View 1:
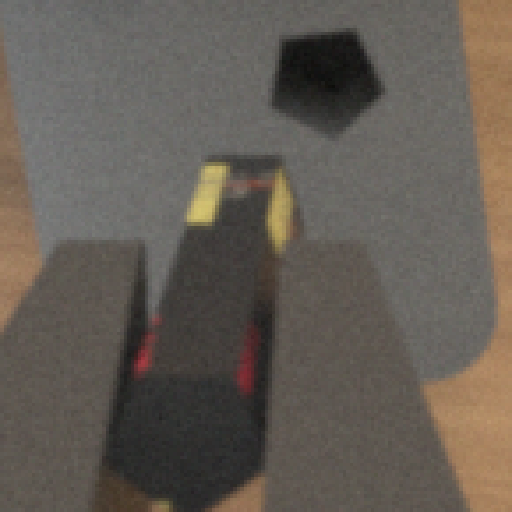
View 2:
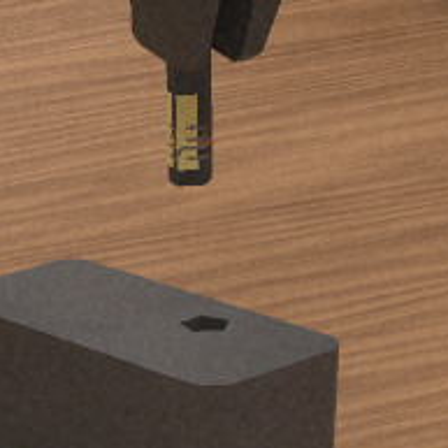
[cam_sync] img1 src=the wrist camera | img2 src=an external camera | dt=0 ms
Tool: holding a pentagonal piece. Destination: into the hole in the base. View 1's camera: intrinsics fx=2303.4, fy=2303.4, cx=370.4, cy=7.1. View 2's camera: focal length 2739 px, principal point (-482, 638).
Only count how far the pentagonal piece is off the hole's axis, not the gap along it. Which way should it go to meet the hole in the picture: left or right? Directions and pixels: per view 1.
Right

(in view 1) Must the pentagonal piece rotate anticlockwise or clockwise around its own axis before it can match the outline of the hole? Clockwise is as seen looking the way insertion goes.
anticlockwise

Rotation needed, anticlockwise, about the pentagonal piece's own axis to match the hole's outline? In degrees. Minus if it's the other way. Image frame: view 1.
8

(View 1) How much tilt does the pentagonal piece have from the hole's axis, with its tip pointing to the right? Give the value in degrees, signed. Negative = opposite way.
1

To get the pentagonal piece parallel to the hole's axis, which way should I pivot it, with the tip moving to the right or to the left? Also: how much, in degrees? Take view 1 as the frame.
left, 1°

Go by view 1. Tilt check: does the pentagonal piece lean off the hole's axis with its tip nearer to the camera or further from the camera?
further

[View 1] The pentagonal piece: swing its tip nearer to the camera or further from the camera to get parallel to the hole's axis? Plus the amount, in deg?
nearer, 3°

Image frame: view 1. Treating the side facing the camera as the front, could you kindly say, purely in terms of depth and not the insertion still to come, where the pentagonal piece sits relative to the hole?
Behind it

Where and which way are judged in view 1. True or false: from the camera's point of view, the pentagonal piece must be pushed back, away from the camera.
False
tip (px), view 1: (245, 204)
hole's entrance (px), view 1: (324, 82)
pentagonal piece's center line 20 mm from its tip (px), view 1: (223, 295)
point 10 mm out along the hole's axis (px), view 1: (322, 118)
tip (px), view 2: (190, 181)
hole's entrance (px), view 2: (205, 323)
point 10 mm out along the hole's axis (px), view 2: (207, 271)
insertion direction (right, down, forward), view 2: [0.08, 0.90, 0.43]
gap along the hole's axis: 28.1 mm
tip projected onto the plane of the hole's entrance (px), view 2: (186, 329)
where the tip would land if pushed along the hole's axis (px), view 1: (264, 90)
